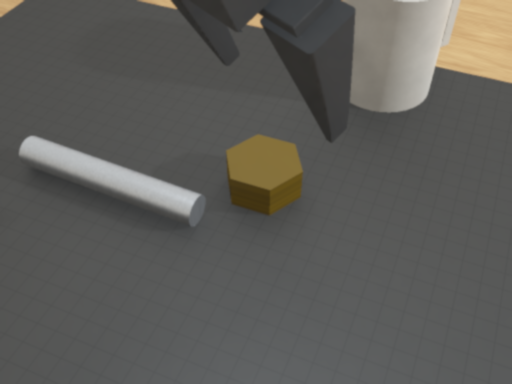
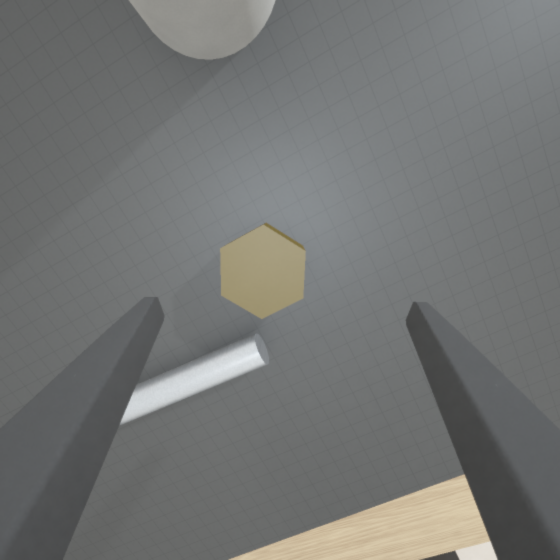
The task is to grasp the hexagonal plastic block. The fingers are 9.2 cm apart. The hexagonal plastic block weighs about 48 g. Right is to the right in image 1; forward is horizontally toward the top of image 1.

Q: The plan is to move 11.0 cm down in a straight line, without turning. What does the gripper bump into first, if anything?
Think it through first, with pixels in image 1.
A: Path of the gripper's tip: [280, 94] to [276, 216]
Height above the table: 8.8 cm to -2.2 cm
After 8.8 cm, a finger hits the table at [319, 240].
Answer: The table
